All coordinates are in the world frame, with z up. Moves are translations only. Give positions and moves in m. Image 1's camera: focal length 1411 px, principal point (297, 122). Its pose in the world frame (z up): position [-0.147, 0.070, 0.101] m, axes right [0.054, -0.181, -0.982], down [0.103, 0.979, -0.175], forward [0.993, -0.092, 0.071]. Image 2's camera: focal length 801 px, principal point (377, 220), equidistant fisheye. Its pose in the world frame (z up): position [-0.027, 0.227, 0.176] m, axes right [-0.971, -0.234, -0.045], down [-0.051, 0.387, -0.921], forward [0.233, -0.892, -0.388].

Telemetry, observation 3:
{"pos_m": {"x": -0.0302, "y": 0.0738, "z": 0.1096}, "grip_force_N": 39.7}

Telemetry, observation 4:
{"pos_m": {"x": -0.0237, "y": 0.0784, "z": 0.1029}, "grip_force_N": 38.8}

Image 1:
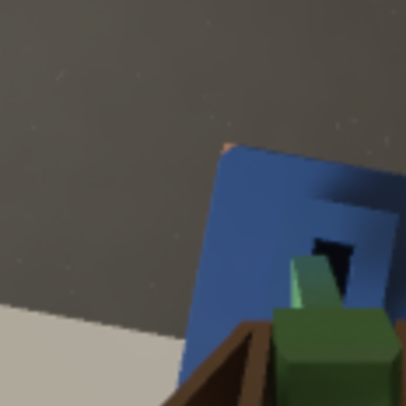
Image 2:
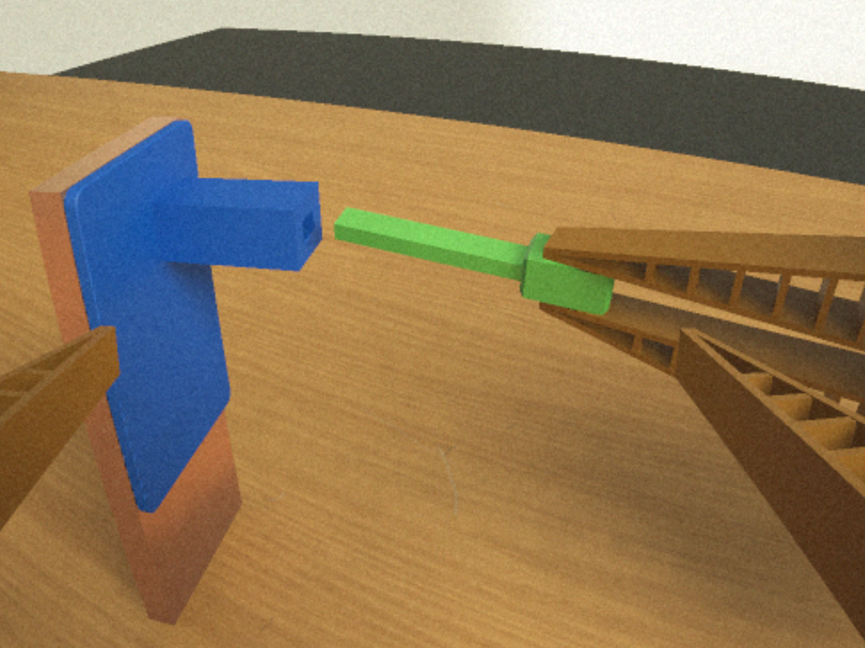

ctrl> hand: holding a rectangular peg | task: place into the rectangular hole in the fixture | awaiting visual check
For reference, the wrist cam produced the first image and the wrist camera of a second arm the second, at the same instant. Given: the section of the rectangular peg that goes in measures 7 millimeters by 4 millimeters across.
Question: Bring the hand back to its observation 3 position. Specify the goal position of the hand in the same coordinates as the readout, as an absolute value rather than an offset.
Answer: {"x": -0.0302, "y": 0.0738, "z": 0.1096}

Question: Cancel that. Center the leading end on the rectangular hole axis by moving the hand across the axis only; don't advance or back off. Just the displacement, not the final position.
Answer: {"x": 0.0000, "y": -0.0019, "z": -0.0019}
